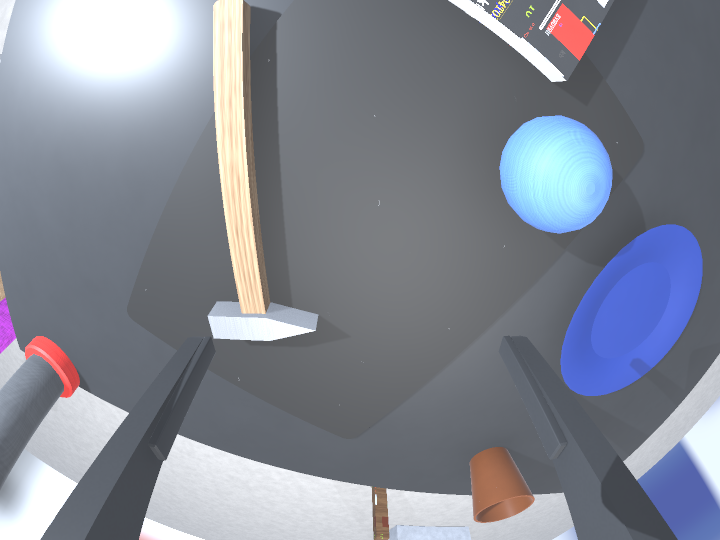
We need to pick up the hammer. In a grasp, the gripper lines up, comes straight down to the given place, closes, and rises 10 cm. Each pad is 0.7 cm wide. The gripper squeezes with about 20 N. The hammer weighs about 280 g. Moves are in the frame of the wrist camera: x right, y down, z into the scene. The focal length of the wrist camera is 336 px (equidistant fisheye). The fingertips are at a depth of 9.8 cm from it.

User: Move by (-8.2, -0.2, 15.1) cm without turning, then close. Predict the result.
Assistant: It's held firmly, and lifts cleanly.

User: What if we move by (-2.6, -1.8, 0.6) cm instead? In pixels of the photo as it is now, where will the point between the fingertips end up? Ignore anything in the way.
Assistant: (275, 286)

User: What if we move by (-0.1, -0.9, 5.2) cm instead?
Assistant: (355, 301)

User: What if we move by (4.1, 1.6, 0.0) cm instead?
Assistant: (485, 394)

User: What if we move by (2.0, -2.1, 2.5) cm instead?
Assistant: (411, 276)

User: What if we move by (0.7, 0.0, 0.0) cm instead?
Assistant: (381, 348)

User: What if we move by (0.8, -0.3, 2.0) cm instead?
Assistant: (379, 327)

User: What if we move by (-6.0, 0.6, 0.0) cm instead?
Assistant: (176, 357)

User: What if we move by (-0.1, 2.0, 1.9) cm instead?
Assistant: (356, 390)
